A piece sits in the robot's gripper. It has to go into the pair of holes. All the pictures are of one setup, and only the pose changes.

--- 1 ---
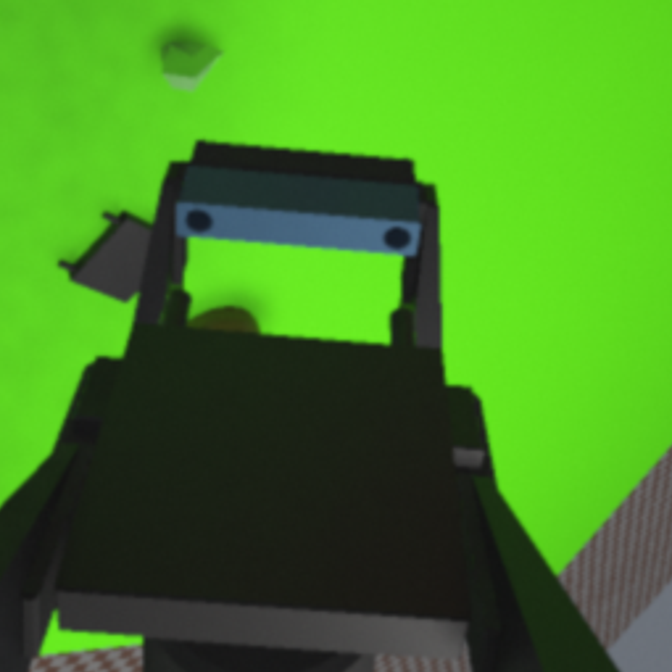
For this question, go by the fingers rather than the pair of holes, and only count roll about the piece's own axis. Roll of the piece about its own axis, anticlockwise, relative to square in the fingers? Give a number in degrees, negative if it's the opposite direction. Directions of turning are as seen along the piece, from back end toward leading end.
0

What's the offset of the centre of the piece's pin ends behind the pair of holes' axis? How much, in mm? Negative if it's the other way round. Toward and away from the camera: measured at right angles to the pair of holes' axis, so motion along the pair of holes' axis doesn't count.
0.0

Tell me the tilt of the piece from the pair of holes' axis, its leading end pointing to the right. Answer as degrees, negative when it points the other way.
0

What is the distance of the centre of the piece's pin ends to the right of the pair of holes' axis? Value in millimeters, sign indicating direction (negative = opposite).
0.0

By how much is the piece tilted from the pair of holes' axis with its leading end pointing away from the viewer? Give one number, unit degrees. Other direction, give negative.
0
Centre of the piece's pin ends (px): x=291, y=305

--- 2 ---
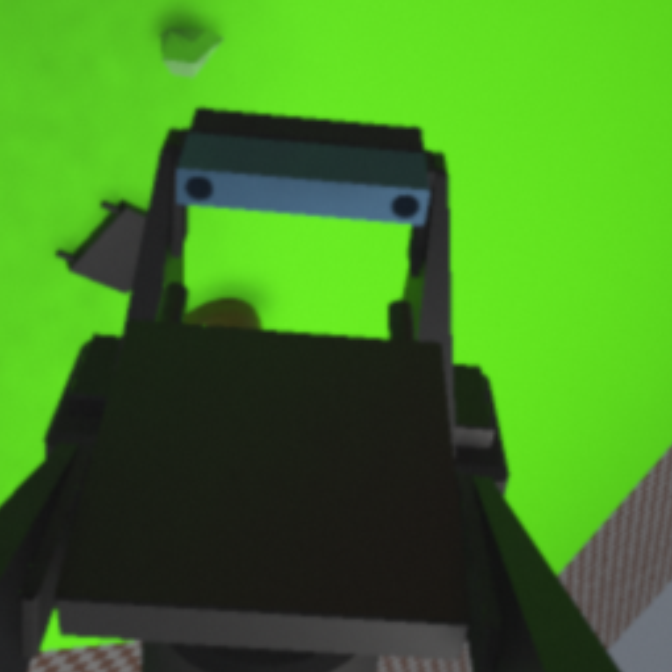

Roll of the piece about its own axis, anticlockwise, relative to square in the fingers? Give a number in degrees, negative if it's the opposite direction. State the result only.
0

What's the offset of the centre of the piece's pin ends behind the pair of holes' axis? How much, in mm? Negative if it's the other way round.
+7.9

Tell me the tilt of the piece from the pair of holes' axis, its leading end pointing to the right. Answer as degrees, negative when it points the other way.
-1

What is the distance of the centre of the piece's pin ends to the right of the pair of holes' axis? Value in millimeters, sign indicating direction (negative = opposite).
-0.7

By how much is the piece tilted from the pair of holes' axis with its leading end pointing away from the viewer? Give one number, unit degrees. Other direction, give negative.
-3
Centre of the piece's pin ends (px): x=288, y=297

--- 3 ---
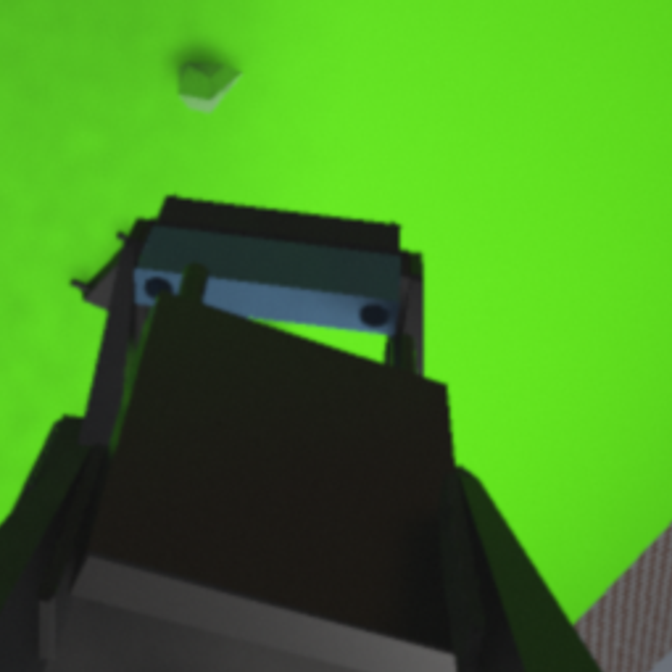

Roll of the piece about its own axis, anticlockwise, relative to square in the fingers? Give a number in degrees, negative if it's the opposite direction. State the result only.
-18

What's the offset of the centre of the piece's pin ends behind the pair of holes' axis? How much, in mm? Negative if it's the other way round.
-2.8

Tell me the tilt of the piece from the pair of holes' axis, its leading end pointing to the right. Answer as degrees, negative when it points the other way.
-3

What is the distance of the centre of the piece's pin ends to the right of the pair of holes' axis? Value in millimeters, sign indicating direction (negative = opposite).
+6.5

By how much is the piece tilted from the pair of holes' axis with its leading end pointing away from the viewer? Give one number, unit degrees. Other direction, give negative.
0
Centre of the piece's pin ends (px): x=301, y=305

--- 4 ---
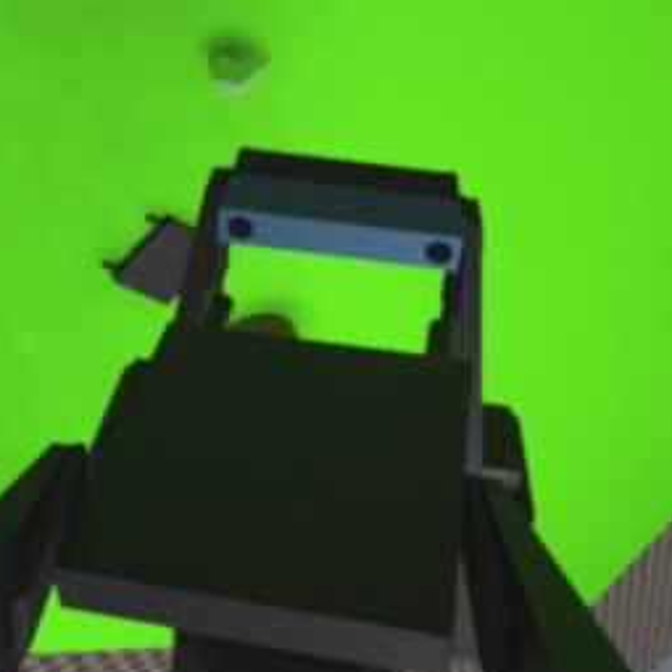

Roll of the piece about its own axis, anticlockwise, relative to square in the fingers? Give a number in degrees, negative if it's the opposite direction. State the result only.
+6

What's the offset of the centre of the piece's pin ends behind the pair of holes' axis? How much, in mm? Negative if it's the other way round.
0.0

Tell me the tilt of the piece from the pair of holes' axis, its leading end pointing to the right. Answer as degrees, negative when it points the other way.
+6

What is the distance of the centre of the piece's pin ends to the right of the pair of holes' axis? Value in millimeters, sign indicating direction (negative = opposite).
0.0

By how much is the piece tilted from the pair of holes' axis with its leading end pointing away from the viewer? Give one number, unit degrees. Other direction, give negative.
0
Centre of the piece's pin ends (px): x=330, y=312

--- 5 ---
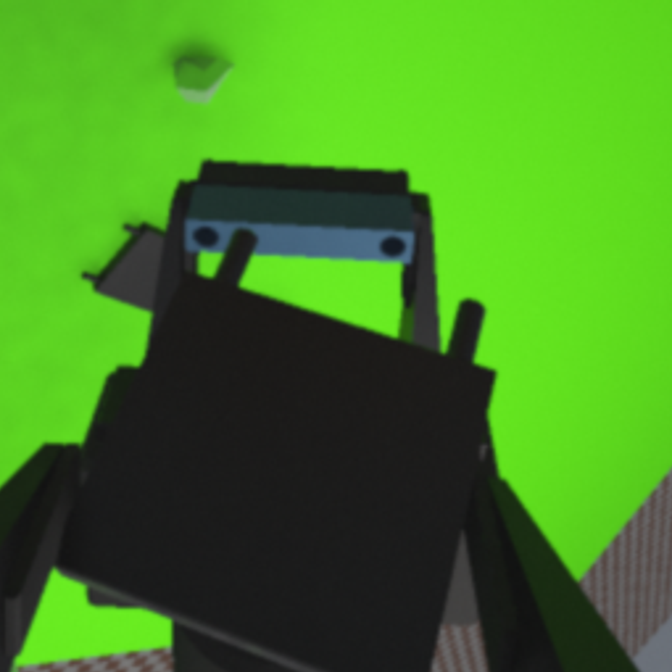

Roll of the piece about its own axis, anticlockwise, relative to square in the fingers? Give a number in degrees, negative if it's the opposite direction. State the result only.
+3

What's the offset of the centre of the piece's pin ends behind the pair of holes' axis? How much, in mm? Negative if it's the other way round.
-22.5

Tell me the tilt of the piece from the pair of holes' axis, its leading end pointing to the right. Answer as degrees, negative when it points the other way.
+16

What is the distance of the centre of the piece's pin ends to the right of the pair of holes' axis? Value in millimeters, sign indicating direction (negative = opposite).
+11.1

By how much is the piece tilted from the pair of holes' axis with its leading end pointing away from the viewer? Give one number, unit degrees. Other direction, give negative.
-22
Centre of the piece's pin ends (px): x=357, y=267

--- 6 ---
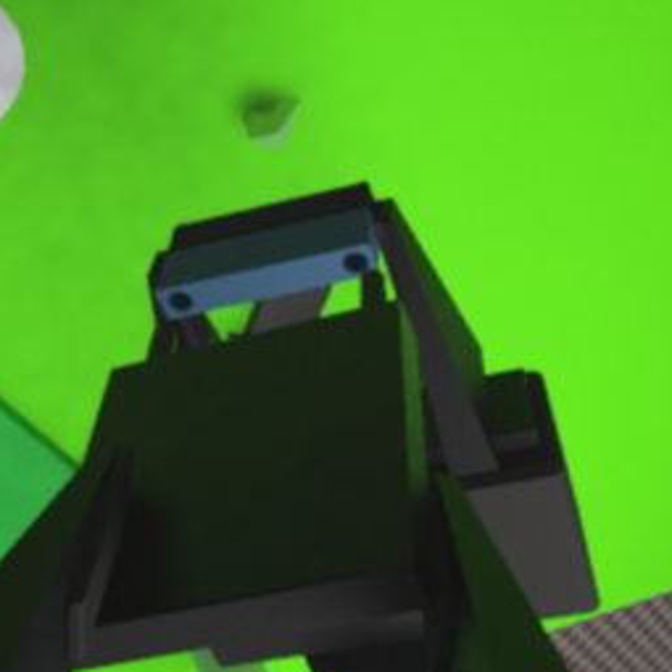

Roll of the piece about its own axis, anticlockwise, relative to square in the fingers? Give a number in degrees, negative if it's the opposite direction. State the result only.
+25

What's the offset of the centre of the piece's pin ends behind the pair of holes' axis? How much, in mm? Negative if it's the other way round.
-18.7

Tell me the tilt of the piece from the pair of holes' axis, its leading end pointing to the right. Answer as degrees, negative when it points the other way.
0

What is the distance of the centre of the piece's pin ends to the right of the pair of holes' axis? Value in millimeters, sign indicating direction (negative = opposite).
+0.7

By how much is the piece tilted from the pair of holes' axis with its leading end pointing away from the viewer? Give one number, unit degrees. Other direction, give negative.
0
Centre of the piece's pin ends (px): x=267, y=303

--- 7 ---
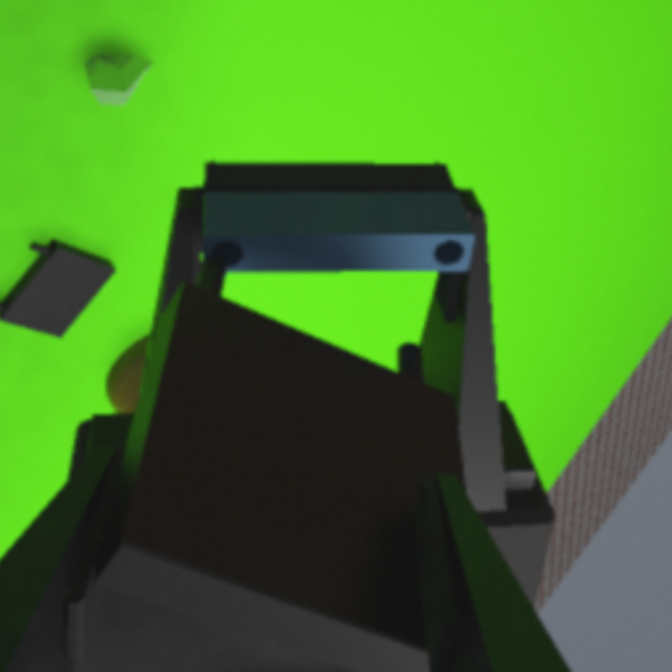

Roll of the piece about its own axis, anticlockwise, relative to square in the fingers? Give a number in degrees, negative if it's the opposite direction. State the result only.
-24

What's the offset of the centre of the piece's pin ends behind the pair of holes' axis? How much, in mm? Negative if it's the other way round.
+8.7

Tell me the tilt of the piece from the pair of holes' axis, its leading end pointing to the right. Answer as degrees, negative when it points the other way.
+8

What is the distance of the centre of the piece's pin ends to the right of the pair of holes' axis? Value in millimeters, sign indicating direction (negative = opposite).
-6.0

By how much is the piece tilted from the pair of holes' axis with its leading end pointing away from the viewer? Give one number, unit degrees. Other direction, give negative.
+1
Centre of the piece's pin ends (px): x=314, y=307

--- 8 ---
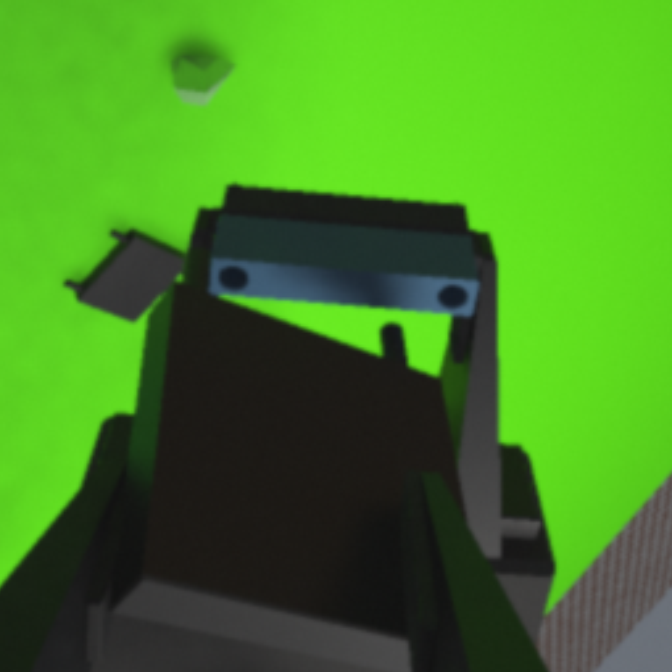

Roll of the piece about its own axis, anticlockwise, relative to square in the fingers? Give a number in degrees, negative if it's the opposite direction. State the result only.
-28

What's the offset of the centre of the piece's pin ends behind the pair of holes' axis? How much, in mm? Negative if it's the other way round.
-1.0

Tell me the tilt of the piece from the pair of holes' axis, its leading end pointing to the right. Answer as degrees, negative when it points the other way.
-5

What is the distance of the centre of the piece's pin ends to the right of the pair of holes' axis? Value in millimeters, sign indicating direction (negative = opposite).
-7.7

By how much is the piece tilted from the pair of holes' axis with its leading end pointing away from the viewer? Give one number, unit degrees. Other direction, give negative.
-6
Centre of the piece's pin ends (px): x=298, y=292
